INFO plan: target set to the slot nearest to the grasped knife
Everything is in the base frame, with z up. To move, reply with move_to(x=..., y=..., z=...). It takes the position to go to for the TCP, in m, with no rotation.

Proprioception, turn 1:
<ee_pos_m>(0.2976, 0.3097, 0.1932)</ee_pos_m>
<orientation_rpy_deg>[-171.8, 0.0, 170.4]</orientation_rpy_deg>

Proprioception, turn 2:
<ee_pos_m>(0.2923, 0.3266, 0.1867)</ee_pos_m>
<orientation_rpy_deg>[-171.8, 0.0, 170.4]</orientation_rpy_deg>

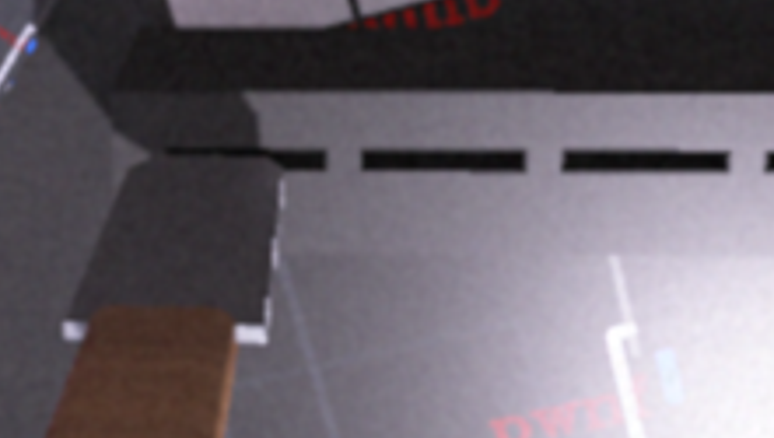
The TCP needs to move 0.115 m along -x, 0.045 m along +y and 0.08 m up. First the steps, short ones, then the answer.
Now at (0.2923, 0.3266, 0.1867)
Move by (-0.1150, 0.0450, 0.0800)
x: 0.2923 - 0.1150 = 0.1773
y: 0.3266 + 0.0450 = 0.3716
z: 0.1867 + 0.0800 = 0.2667
Answer: move_to(x=0.1773, y=0.3716, z=0.2667)
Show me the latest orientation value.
[-171.8, 0.0, 170.4]
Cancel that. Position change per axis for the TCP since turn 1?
(-0.0053, 0.0169, -0.0065)
